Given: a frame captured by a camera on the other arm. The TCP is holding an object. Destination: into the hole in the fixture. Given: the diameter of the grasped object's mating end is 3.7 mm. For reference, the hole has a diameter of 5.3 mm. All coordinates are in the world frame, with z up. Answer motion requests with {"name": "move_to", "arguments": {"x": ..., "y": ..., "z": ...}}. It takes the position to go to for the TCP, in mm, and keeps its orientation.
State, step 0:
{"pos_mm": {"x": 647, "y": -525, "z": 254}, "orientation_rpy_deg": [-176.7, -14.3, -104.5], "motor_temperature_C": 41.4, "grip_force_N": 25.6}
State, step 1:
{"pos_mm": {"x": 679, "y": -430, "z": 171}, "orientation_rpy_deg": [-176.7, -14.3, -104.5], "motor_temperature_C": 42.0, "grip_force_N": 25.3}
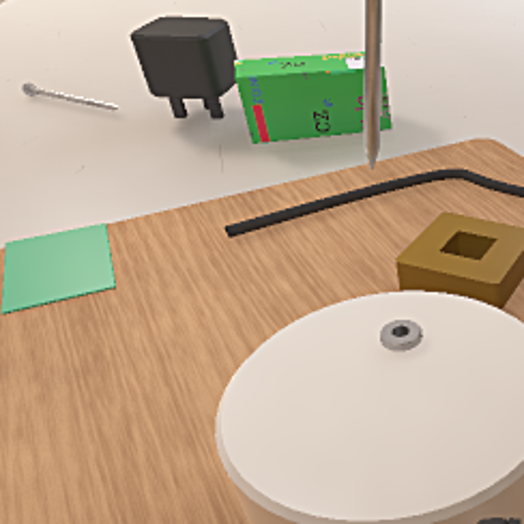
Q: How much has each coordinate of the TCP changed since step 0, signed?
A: {"x": 32, "y": 95, "z": -83}
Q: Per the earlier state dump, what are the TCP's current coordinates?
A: {"x": 679, "y": -430, "z": 171}
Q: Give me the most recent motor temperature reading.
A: 42.0 C
